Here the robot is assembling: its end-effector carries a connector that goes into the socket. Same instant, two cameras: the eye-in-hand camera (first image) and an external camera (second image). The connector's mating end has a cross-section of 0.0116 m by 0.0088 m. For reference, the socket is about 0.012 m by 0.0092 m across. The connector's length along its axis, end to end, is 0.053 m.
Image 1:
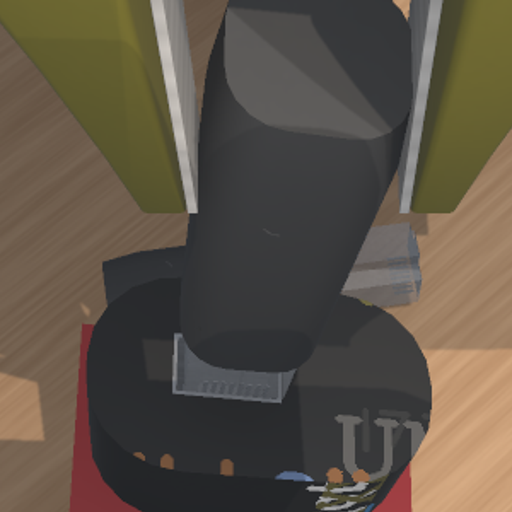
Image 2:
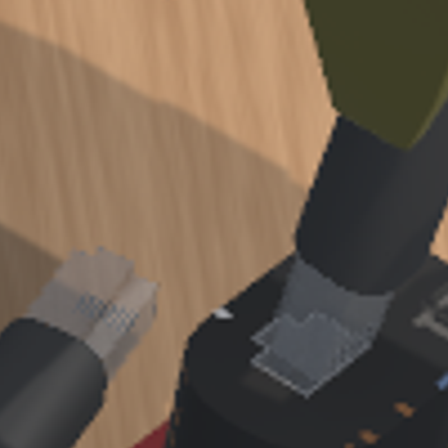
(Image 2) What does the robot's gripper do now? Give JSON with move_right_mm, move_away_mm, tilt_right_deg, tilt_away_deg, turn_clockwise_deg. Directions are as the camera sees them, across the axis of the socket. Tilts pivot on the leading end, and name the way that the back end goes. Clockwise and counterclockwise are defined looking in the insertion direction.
{"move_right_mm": -1.0, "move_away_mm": -0.2, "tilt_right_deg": -6, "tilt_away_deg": 3, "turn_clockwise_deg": 1}
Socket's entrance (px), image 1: (227, 368)
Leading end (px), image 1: (234, 369)
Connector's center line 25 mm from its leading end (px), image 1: (262, 265)
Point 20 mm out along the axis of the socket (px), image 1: (248, 270)
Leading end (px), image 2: (322, 344)
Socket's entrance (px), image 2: (311, 353)
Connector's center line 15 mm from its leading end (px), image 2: (358, 249)
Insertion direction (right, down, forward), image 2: [-0.12, 0.82, 0.55]
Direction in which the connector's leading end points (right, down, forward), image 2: [-0.20, 0.77, 0.60]
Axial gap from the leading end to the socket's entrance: 1.5 mm
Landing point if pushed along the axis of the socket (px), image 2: (320, 354)
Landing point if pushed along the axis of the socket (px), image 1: (232, 375)
